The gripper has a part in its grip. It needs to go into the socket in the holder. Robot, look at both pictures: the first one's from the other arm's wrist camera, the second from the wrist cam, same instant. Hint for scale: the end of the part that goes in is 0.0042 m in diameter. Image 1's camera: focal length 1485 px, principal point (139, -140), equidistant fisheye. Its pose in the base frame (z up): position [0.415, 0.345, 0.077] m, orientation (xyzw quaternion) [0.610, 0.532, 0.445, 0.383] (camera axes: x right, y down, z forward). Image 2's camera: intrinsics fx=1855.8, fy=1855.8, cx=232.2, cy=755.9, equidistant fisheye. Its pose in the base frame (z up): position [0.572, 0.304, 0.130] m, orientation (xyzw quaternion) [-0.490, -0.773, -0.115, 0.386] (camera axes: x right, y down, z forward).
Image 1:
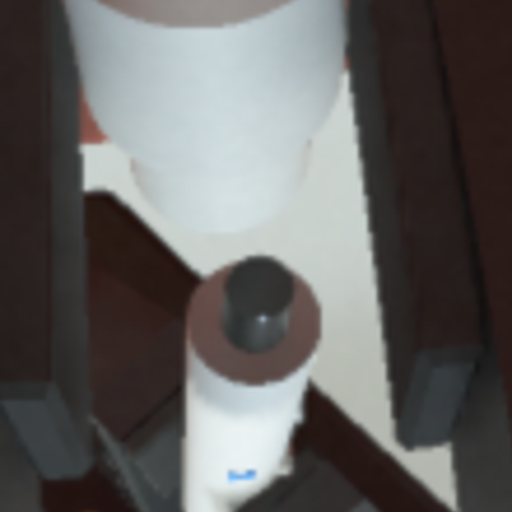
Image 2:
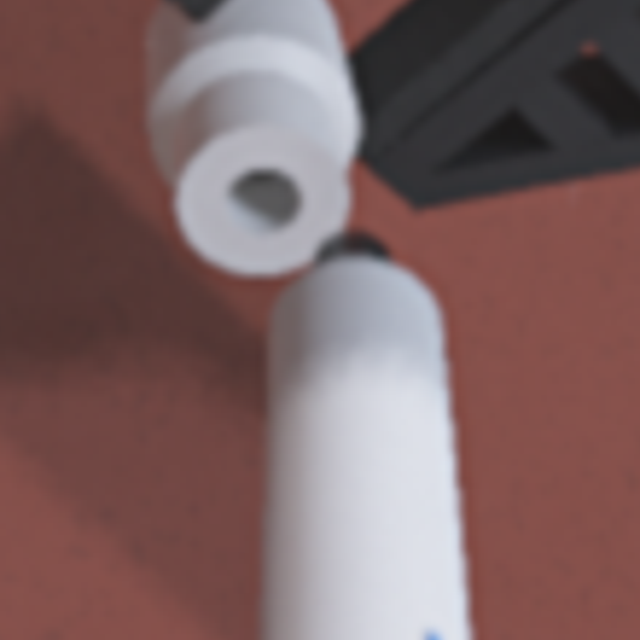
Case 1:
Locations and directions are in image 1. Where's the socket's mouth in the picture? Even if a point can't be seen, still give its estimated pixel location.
(219, 151)

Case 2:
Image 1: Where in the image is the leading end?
(260, 286)

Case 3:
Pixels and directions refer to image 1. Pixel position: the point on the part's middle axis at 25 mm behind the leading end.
(242, 395)

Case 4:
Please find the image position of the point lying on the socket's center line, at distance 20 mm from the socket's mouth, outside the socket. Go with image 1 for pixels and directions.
(230, 291)

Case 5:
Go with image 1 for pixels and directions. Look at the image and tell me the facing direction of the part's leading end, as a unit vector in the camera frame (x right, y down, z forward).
[-0.02, -0.58, -0.81]

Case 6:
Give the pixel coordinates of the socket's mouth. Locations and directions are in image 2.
(263, 201)

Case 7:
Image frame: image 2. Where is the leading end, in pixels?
(352, 262)

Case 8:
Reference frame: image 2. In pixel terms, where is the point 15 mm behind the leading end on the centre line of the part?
(357, 428)

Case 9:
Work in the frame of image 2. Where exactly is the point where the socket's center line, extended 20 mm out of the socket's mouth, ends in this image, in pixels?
(290, 397)

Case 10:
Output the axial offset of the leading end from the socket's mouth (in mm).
10.0

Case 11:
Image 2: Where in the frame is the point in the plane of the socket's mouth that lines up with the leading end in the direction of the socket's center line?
(334, 174)

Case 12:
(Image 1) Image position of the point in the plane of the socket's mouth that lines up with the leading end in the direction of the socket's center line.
(257, 215)

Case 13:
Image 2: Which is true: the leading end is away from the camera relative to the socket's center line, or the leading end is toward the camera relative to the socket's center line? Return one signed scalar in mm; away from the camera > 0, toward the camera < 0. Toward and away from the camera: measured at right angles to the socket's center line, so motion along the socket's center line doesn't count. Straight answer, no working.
-1.0

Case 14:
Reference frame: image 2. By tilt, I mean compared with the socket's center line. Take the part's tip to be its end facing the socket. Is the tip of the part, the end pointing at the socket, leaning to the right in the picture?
Yes

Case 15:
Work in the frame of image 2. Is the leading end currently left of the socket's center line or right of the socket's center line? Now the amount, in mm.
4.2 mm right

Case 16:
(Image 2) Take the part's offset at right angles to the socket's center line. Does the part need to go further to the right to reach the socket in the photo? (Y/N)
N
